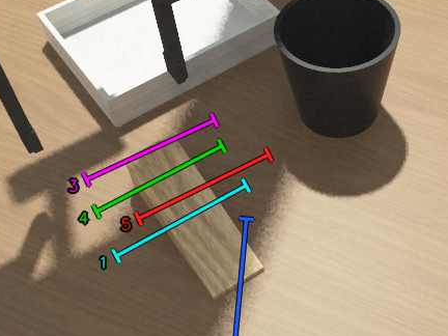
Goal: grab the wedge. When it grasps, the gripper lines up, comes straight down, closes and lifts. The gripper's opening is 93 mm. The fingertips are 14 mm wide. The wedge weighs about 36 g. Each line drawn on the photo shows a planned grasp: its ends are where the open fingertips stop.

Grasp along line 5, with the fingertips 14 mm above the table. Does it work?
Yes
